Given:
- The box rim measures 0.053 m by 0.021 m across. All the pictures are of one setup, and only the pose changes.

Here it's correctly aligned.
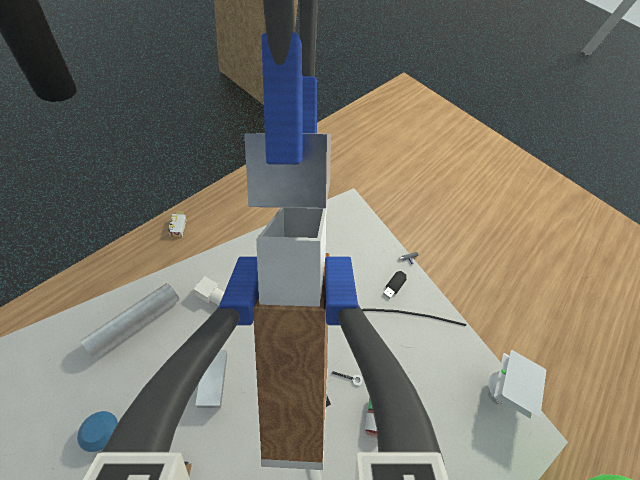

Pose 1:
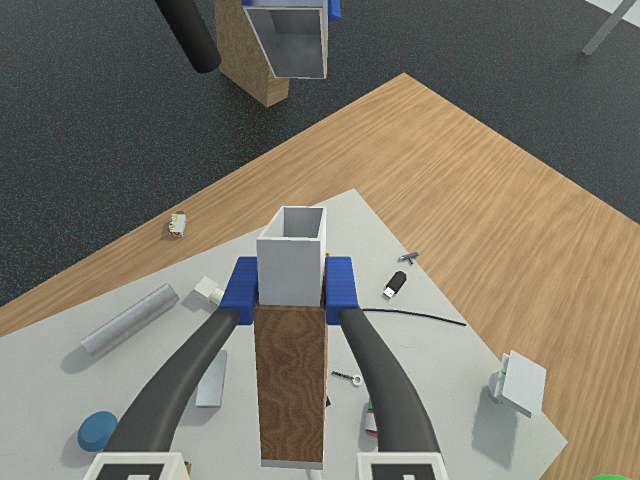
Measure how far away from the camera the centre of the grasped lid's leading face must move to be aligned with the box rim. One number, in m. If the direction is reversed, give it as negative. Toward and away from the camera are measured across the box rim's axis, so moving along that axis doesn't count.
-0.0121
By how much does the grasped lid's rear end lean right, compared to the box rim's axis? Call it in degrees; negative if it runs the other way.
+2
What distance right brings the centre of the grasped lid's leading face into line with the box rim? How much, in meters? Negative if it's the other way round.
+0.0010
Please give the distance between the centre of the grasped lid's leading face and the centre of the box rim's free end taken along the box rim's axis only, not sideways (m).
0.0626 m

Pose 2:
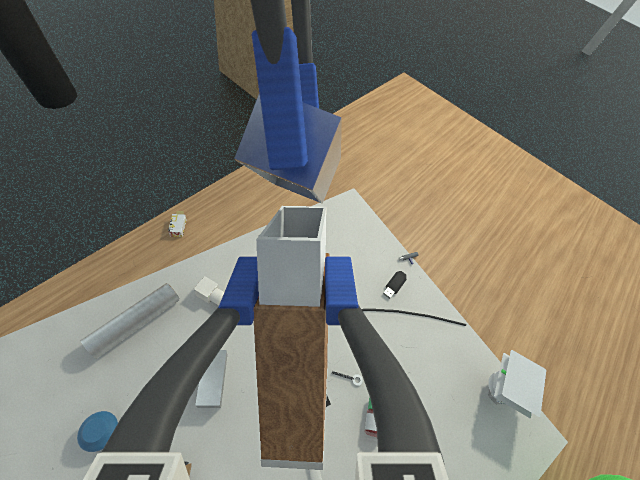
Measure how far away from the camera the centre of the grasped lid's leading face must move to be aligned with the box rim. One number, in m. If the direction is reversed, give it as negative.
+0.0065
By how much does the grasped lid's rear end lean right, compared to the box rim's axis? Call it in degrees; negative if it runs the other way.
+22
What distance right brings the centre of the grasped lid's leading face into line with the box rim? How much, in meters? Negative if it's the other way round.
+0.0035
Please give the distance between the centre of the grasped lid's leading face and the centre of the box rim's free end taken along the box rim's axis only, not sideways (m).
0.0143 m

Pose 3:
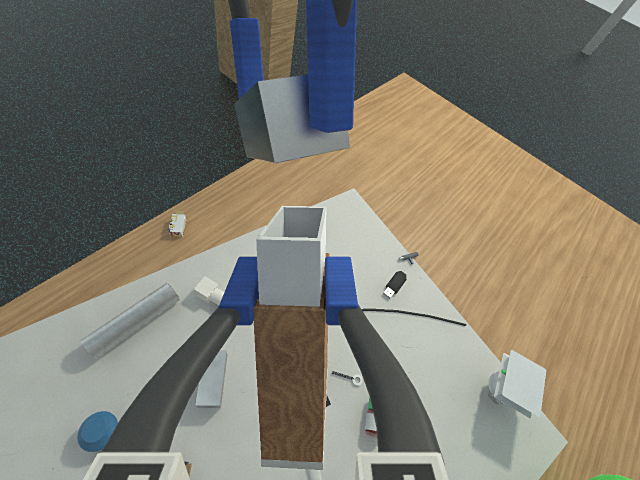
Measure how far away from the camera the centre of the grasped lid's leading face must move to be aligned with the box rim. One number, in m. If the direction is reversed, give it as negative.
+0.0005
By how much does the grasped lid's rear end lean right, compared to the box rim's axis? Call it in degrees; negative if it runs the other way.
-10
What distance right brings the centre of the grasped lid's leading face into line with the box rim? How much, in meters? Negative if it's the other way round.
+0.0029
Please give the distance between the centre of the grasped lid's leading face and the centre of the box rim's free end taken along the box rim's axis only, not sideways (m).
0.0258 m

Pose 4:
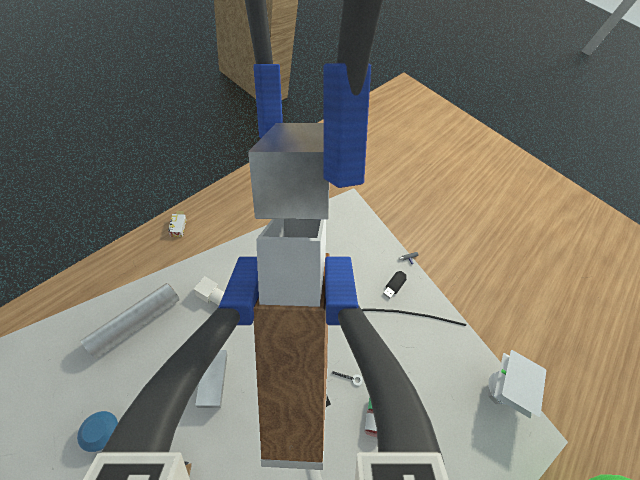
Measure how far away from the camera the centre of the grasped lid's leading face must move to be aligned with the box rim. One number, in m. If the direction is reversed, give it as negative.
-0.0042
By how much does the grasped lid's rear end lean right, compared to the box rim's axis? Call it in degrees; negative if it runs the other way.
-1
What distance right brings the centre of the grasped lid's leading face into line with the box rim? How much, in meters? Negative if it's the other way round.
-0.0007
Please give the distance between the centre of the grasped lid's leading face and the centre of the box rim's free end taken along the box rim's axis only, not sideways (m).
0.0109 m

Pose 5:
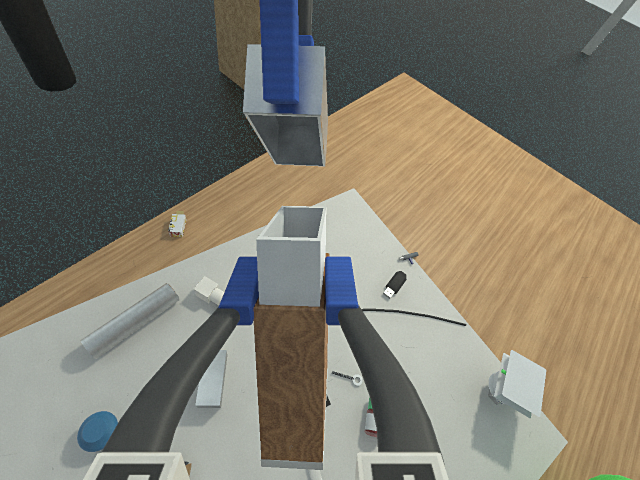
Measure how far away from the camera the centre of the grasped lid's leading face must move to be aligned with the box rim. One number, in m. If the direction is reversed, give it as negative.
-0.0058
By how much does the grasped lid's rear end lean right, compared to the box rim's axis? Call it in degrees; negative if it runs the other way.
+4
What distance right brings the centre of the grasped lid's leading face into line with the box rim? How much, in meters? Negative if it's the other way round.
+0.0016
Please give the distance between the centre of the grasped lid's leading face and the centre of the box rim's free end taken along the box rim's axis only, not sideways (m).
0.0284 m
